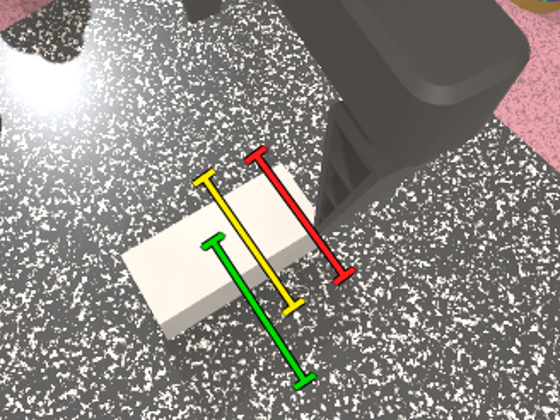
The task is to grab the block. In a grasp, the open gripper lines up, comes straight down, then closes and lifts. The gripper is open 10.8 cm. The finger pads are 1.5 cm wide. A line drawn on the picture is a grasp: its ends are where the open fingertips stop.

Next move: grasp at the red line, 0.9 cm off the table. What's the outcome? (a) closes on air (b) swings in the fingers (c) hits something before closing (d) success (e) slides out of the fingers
d
